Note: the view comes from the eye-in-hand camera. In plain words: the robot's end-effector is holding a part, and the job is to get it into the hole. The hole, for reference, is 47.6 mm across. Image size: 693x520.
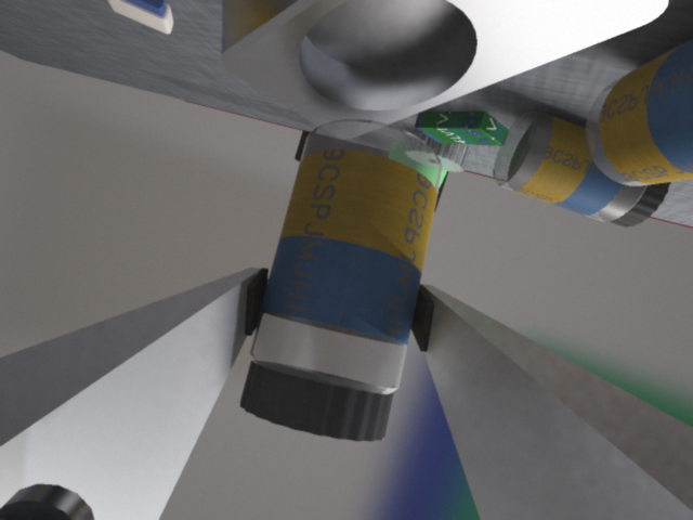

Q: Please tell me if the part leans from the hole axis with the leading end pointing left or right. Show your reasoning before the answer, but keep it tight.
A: Leading end at (374, 154)
50 mm back along its center line: (339, 304)
If it were straight, that would be at (382, 308)
The difference has a component of 42.0 px left
At about 3.29 px/mm, that's 42.0 / 3.29 = 12.8 mm
Its tail end leans asin(12.8 / 50) = 15° that way, so its leading end points right
=> right
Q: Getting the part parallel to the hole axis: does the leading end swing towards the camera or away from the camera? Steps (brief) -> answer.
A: If it were straight, the part would be seen about 65° from end-on
It's seen about 64° from end-on
Its tail end leans 65 - 64 = 1° towards the camera, so its leading end points away from the camera
=> towards
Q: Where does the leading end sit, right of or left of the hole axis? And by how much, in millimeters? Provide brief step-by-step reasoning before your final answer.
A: Leading end at (374, 154), hole at (387, 62)
Gap along the axis ≈ 14.8 mm
Pushed straight in, it lands at (372, 113)
Its miss has a component of 17.1 px left
Scale that way ≈ 3.32 px/mm
Offset = 17.1 / 3.32 = 5.2 mm
=> left, 5.2 mm
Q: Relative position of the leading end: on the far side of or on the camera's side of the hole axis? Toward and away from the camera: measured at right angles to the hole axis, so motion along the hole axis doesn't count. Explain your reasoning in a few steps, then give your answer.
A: Leading end at (374, 154), hole at (387, 62)
Gap along the axis ≈ 14.8 mm
Pushed straight in, it lands at (372, 113)
Its miss has a component of 48.7 px away from the camera
Scale that way ≈ 1.96 px/mm
Offset = 48.7 / 1.96 = 24.8 mm
=> far side
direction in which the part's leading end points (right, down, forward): [0.22, -0.96, 0.18]
